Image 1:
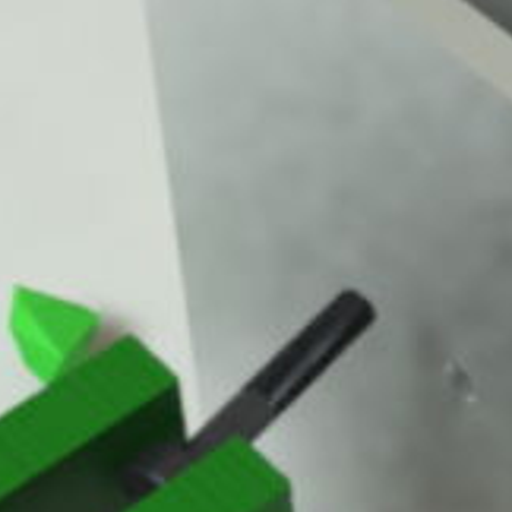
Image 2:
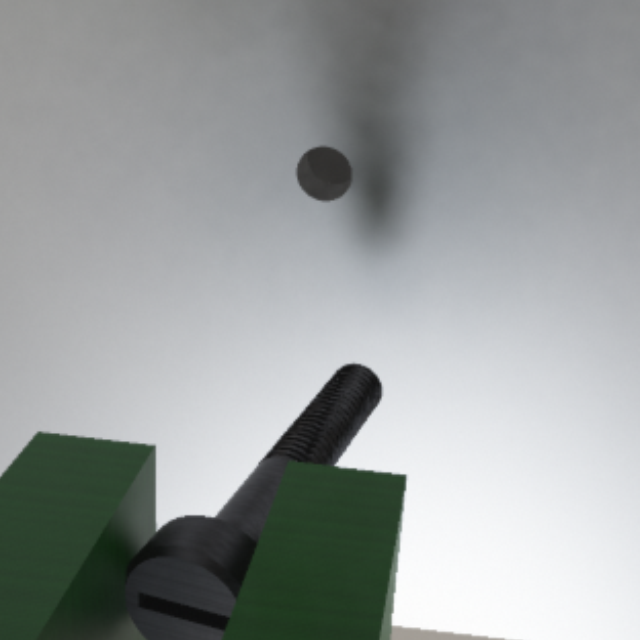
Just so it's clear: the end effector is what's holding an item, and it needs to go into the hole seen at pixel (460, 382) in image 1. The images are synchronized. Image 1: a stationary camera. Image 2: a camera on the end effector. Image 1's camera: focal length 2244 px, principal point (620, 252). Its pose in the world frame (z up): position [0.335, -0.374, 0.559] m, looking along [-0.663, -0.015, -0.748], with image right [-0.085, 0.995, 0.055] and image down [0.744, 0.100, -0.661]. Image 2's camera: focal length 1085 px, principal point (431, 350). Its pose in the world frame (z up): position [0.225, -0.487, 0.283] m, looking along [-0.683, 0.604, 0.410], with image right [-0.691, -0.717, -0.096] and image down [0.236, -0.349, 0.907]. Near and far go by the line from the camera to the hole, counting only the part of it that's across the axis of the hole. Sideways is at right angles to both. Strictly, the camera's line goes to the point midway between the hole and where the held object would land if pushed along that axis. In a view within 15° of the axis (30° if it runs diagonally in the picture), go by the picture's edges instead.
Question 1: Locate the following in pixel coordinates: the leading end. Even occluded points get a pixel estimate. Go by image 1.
(358, 305)

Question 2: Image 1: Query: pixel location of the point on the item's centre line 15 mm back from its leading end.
(286, 377)

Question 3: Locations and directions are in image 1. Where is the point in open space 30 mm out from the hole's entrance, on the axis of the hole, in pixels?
(290, 504)

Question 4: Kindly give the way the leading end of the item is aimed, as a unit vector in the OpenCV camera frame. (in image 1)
[0.54, -0.58, 0.61]

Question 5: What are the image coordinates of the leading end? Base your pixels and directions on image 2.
(358, 386)

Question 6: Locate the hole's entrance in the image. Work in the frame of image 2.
(324, 174)

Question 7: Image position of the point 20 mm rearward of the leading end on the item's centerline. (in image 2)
(285, 480)

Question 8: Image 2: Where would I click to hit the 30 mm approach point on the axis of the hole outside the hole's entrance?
(270, 263)

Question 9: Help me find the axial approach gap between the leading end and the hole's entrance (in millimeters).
12

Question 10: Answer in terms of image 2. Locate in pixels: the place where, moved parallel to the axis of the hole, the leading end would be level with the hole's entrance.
(370, 343)

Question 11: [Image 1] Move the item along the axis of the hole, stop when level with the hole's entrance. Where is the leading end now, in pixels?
(426, 259)

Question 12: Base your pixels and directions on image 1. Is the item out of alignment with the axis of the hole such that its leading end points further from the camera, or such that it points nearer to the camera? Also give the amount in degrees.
9 deg further

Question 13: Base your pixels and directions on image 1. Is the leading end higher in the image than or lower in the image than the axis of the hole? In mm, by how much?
16 mm higher

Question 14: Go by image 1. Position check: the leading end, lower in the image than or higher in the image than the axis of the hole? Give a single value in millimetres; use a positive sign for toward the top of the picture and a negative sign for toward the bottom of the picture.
+16

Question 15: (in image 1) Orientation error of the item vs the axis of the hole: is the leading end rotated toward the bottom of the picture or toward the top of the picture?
up

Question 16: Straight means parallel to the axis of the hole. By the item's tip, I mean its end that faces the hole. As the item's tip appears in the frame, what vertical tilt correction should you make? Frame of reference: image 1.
Tip tilted down

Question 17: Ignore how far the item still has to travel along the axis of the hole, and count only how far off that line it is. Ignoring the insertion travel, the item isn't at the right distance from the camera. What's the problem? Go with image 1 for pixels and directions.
It's too close to the camera.

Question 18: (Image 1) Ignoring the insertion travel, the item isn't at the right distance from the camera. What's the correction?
Move it farther from the camera.

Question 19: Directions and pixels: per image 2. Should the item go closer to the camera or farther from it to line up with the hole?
Closer

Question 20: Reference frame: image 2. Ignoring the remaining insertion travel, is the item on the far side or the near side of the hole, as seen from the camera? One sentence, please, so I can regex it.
It is on the far side.

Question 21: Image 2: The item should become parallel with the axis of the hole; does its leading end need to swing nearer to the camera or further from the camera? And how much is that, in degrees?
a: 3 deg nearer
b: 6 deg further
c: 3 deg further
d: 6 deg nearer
b

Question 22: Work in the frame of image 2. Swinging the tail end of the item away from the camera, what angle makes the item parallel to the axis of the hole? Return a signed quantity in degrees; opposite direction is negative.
-6
